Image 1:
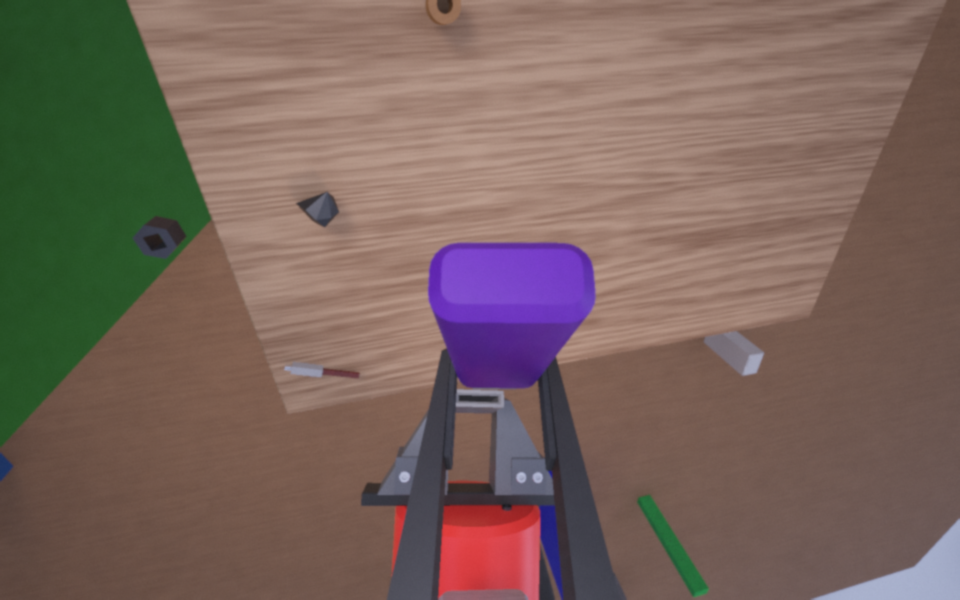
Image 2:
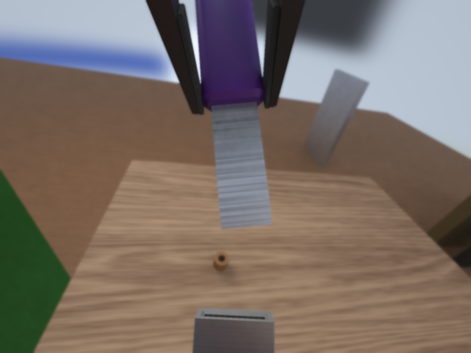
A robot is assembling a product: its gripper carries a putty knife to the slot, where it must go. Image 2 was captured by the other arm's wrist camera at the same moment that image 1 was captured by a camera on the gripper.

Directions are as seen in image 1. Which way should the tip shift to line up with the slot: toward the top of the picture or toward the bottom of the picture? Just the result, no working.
down

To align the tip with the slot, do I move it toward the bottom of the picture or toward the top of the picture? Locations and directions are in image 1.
down

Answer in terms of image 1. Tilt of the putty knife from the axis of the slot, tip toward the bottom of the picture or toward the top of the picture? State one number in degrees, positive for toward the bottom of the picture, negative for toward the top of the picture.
0

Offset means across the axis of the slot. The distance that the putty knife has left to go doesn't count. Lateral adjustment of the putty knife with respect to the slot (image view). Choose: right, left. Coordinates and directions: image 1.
Left

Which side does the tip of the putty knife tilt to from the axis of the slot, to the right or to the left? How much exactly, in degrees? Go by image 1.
8 degrees right

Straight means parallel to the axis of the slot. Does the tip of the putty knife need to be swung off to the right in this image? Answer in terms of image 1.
No.
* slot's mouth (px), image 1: (478, 398)
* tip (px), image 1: (494, 388)
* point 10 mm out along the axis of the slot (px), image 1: (481, 395)
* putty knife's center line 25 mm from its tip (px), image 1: (495, 378)
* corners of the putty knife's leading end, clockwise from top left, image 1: (473, 387), (515, 387), (515, 389), (472, 389)
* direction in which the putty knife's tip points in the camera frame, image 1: [0.01, 0.33, 0.94]
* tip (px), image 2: (246, 226)
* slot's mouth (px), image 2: (234, 314)
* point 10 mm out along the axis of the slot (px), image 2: (236, 278)
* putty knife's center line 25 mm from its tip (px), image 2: (239, 155)
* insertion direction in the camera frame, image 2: [-0.04, 0.98, -0.21]
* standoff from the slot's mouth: 26 mm
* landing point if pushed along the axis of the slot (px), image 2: (244, 313)
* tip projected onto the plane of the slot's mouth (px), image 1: (485, 396)

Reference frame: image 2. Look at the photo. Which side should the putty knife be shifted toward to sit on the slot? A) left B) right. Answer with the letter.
A

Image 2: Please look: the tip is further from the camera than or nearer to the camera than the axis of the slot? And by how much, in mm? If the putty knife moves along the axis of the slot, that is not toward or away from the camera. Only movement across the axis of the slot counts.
1 mm further
